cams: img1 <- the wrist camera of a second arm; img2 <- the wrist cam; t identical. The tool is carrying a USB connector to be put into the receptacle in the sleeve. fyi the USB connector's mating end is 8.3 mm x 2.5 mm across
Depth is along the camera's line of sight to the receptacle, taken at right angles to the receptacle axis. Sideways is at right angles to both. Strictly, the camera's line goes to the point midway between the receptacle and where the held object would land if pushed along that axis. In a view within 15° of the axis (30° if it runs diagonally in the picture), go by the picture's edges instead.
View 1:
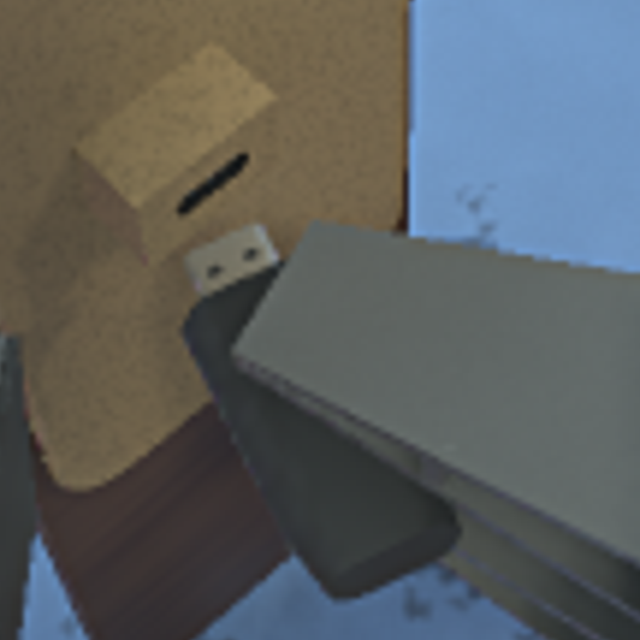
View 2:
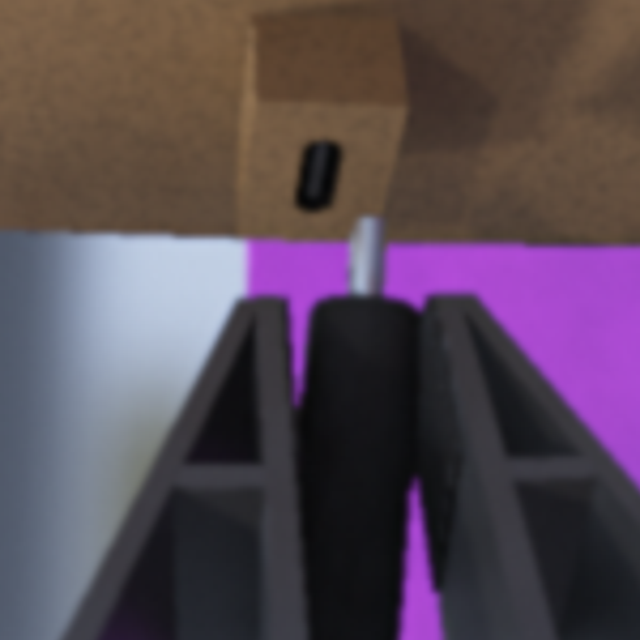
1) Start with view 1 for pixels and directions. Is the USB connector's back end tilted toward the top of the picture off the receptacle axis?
no
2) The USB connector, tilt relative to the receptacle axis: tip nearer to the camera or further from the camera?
further
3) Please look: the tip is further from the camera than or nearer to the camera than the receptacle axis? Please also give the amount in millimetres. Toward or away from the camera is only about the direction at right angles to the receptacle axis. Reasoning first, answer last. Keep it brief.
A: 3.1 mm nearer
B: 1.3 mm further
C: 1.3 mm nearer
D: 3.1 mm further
View 1: tip at (221, 243), receptacle at (212, 184)
View 2: tip at (369, 231), receptacle at (318, 177)
Let g be the gap along the axis, d the offset away from view 1's camera, and s the offset downward in view 1
s ≈ 3.5 mm
In view 1 it looks 4.4 mm out along the axis: 0.9 g + 0.44 d - 0.01 s = 4.4
In view 2 it looks 3.6 mm across the axis (right is positive): 0.98 d + 0.17 s = 3.6
Solving: g = 3.4 mm, d = 3.1 mm
Answer: D
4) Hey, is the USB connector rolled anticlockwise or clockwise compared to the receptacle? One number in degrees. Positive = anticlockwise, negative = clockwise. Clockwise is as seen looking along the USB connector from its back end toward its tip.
4
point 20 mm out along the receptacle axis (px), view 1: (363, 320)
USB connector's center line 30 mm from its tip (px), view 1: (360, 500)
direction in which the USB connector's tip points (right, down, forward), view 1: [-0.40, -0.64, 0.66]
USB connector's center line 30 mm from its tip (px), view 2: (339, 622)
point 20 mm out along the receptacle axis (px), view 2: (332, 402)
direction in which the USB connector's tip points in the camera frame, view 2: [0.10, -0.88, 0.47]
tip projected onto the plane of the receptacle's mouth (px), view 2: (366, 197)
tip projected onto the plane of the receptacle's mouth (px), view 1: (197, 221)
